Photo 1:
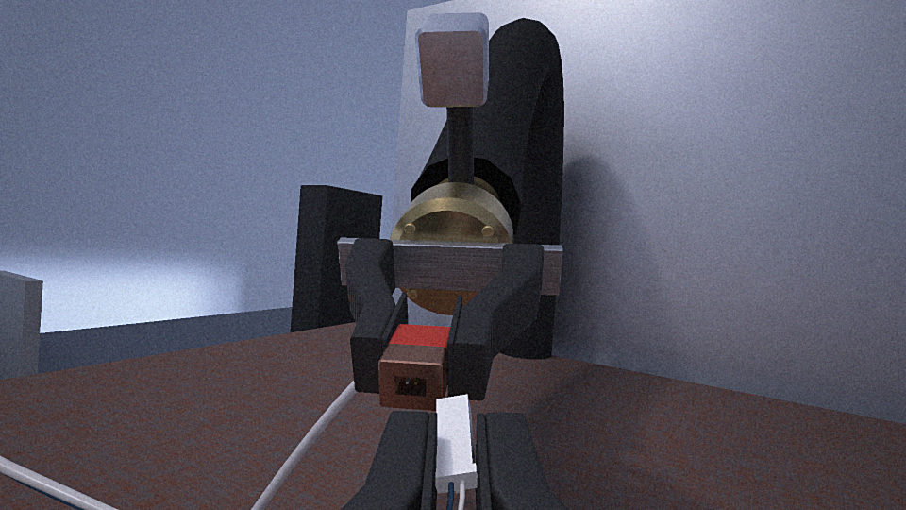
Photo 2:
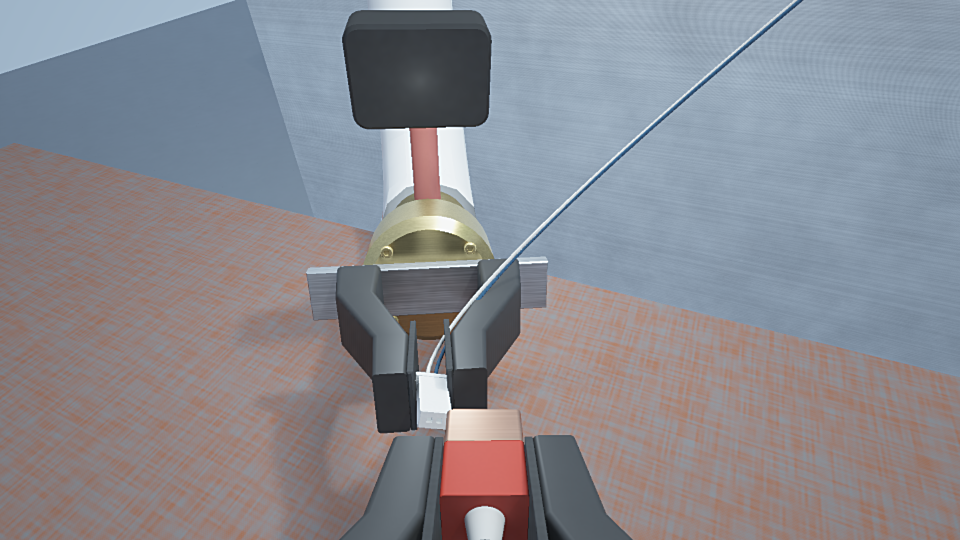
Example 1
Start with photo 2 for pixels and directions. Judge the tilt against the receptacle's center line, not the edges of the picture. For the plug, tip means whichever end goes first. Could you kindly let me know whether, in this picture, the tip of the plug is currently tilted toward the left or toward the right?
The tip is tilted toward the right.
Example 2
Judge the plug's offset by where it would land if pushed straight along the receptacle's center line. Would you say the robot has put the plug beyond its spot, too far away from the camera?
Yes
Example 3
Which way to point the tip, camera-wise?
Away from the camera.
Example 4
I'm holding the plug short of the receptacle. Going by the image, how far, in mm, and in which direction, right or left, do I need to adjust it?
12.3 mm, right
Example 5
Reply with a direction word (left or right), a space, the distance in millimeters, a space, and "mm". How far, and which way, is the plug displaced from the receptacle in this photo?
left 12.3 mm
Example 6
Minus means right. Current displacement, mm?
12.3 mm
